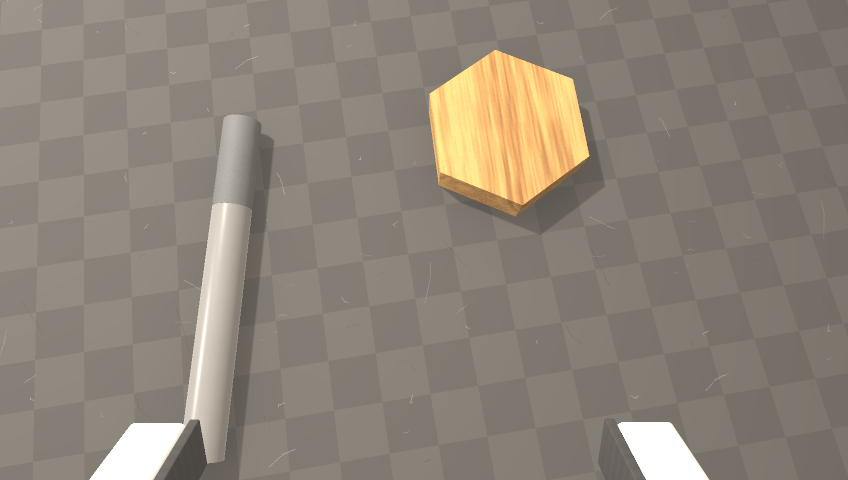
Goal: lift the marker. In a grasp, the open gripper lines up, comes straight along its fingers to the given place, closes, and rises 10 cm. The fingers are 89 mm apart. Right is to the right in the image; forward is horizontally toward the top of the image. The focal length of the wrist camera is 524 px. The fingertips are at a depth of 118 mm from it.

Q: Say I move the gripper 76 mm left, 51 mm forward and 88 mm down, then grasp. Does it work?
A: Yes.

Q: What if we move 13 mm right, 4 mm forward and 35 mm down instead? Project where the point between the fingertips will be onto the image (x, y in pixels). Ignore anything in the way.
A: (452, 410)

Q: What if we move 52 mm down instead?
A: (407, 421)

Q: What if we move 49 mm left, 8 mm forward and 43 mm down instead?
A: (248, 396)
